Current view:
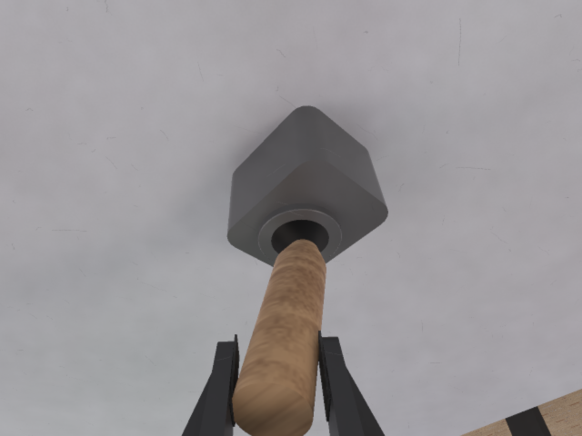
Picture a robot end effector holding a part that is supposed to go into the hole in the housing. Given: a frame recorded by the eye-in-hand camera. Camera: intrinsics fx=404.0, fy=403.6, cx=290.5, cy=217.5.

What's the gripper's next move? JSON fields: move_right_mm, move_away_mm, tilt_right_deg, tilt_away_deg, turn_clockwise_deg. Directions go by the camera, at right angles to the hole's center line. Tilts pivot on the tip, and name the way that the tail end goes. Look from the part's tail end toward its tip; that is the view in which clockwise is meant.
{"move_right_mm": -0.9, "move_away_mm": -2.2, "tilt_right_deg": 9, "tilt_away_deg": 20, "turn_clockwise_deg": 0}
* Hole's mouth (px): x=300, y=240
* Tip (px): x=303, y=253
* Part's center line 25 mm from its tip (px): x=296, y=285
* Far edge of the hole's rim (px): x=301, y=259
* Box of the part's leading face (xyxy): [287, 239, 318, 266]
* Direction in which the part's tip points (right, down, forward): [0.13, -0.42, 0.90]
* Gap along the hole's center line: 6 mm
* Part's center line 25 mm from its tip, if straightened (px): x=308, y=300
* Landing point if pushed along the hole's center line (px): x=302, y=243
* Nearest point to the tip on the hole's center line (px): x=301, y=250
